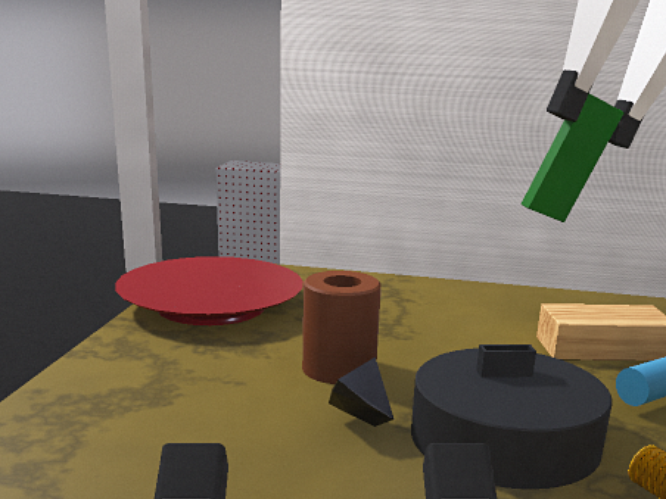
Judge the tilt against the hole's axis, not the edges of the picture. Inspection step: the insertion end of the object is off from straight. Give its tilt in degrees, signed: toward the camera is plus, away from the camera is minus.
8°
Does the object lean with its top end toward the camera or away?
away
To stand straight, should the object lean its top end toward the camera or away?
toward
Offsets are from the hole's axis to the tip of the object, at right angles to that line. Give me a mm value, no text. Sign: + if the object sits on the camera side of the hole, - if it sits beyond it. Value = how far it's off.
16.1
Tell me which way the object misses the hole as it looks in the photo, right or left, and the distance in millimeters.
Right, 6.5 millimeters
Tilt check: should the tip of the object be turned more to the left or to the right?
right
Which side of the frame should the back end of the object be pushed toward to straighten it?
Left
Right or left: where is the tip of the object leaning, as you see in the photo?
left
